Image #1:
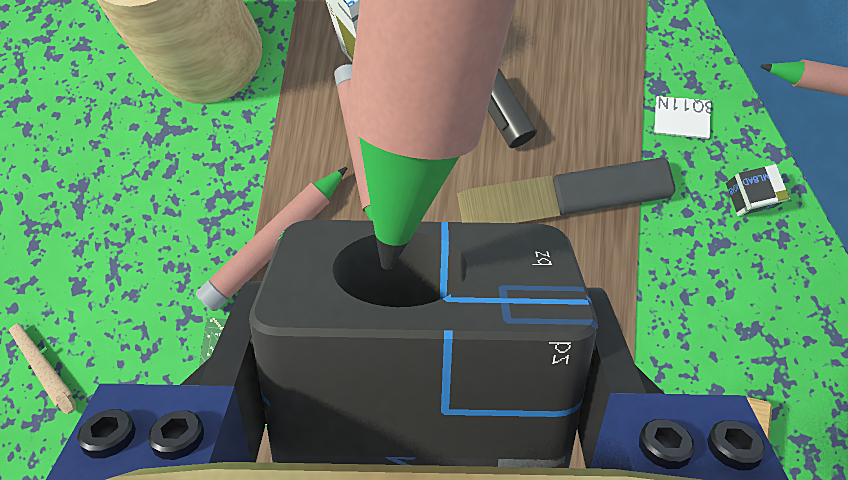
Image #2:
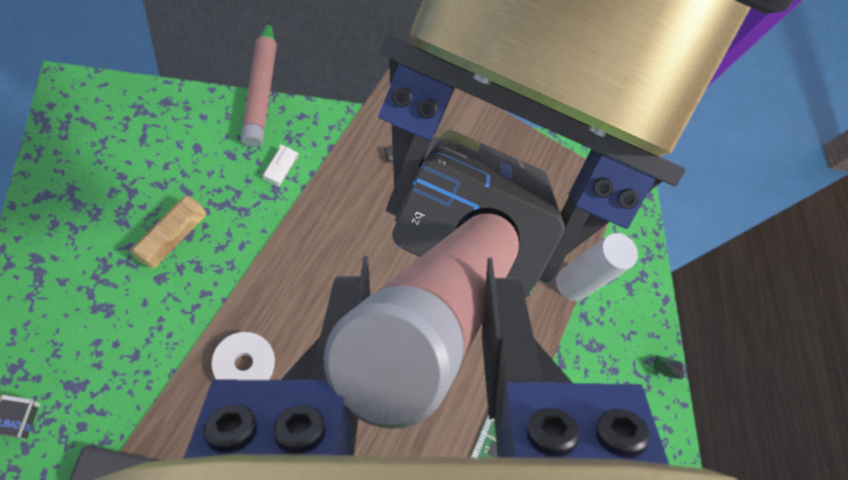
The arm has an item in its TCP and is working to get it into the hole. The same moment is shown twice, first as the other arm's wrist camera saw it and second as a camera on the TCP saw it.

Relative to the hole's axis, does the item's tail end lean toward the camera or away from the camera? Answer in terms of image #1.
toward
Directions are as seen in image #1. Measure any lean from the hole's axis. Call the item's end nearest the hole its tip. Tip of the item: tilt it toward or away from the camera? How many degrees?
Toward, 5°
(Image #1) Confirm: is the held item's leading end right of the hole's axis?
no
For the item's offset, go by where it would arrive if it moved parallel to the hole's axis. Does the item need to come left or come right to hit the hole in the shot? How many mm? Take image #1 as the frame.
Right, 1.9 mm
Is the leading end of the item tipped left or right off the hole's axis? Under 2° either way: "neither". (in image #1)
left
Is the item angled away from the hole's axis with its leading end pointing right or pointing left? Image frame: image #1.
left
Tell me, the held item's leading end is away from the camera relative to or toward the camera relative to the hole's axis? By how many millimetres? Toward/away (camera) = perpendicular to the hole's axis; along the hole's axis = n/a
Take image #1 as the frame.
toward, 4.1 mm
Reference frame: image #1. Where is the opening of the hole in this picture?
[400, 265]
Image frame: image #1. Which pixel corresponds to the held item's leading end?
[386, 265]
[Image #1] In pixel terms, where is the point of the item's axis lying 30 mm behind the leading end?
[426, 59]
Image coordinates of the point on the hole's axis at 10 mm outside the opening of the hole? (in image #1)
[400, 206]
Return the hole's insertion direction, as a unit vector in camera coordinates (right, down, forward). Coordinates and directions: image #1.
[-0.01, 0.85, 0.52]
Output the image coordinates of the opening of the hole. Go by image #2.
[486, 239]
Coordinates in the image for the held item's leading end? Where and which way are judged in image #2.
[497, 232]
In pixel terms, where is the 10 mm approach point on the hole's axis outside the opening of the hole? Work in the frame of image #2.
[485, 250]
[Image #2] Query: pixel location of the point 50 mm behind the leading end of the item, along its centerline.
[469, 266]
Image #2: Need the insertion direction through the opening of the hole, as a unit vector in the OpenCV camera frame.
[0.12, -0.30, 0.95]
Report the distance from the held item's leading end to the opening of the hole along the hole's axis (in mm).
2.8 mm
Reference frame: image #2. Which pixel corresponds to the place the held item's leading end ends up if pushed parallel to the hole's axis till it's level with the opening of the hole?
[497, 229]
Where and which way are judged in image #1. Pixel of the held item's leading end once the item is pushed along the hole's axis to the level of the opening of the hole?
[387, 282]
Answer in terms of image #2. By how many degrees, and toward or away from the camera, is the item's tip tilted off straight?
8 degrees, away from the camera.
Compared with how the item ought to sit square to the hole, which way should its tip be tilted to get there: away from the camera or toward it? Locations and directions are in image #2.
Toward it
